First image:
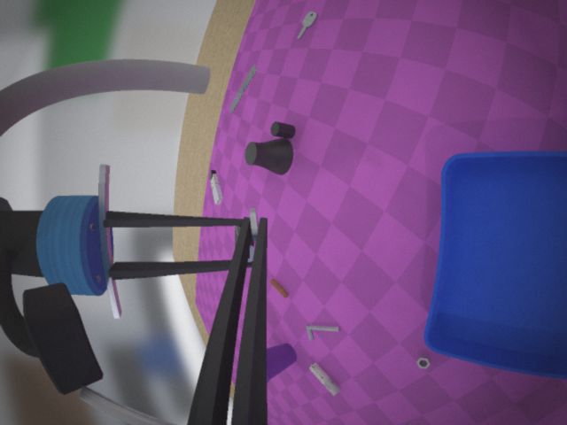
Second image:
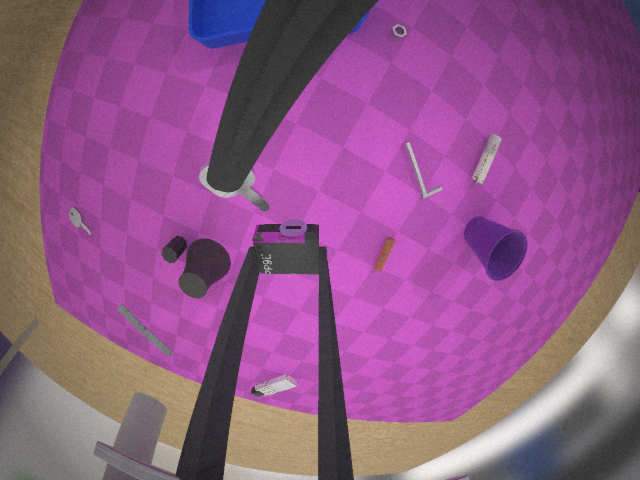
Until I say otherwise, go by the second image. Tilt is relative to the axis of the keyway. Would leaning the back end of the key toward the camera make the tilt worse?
Yes
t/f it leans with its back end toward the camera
true
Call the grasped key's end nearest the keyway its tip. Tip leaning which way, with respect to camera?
Away from the camera.
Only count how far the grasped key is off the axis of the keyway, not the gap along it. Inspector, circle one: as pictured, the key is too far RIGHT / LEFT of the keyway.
Left
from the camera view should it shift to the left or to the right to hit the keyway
to the right
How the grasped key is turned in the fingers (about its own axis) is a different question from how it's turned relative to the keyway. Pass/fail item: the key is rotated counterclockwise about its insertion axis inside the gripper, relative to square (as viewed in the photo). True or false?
True
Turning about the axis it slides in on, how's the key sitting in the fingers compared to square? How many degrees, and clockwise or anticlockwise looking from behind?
10 degrees anticlockwise
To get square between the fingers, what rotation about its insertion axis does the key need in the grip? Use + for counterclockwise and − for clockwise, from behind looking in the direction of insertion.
-10°
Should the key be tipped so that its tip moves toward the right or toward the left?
Its tip should move toward the left.
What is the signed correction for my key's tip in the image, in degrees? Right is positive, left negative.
-29°
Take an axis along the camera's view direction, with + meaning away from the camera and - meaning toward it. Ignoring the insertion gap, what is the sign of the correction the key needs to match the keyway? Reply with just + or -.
-
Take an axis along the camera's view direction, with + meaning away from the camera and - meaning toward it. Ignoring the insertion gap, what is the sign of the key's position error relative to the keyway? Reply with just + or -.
+
